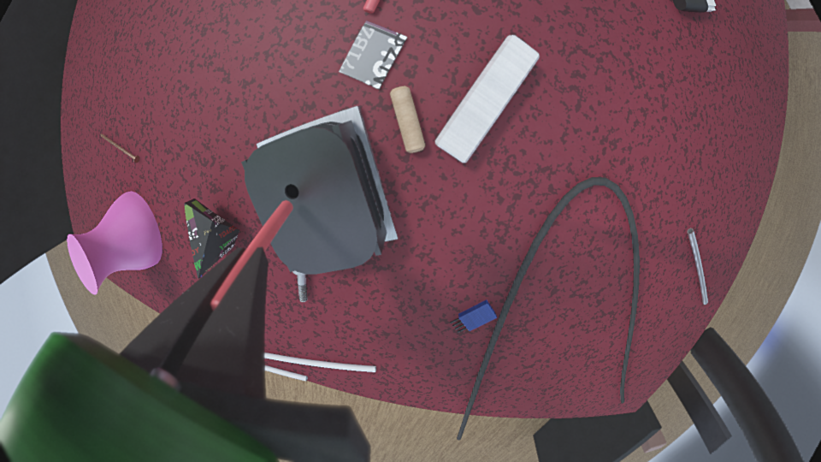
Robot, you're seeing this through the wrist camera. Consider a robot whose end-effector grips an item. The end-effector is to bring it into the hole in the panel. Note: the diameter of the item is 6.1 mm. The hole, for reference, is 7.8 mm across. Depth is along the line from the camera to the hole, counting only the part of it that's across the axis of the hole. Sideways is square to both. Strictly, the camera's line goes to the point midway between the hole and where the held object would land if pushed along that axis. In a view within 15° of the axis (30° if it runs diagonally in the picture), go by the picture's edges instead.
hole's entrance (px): [291, 191]
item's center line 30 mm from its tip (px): [262, 240]
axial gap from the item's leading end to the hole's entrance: 7.2 mm
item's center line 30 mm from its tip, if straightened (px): [255, 235]
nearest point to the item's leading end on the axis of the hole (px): [285, 196]
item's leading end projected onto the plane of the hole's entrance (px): [293, 200]
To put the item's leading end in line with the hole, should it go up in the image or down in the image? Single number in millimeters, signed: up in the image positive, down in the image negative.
+3.8
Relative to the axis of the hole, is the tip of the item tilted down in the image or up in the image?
up
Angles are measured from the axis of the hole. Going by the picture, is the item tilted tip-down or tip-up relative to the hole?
tip-up
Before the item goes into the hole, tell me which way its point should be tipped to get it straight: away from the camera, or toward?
Toward
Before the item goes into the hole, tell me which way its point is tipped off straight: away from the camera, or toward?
Away
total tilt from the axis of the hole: 6 degrees
